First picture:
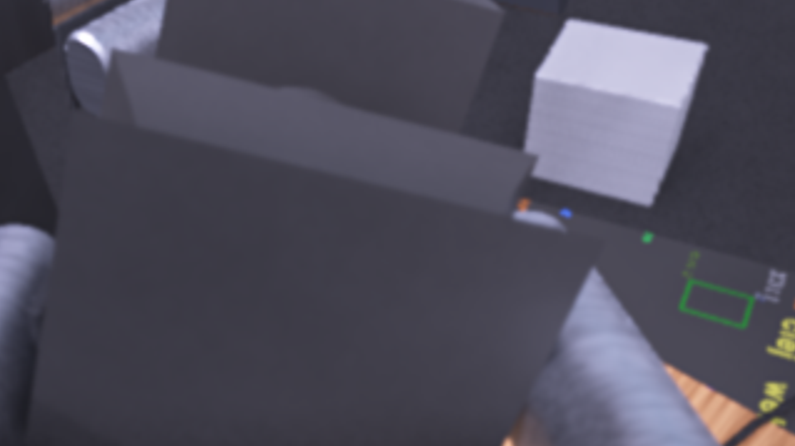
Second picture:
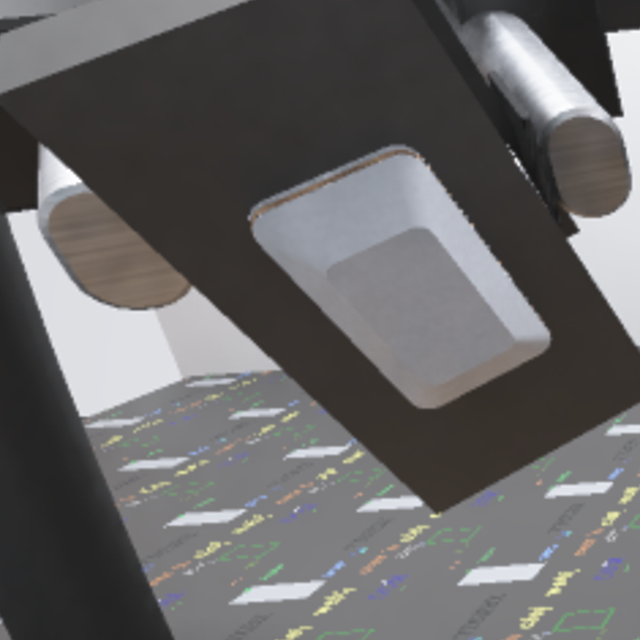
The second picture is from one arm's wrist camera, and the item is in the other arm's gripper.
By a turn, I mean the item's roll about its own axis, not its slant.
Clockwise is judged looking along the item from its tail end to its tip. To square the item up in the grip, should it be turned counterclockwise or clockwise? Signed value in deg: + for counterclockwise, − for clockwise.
+15.8
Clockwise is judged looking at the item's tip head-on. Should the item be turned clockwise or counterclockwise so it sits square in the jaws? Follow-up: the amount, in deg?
Clockwise, 15.8°
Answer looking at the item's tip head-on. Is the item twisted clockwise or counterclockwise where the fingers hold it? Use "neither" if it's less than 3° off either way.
Counterclockwise
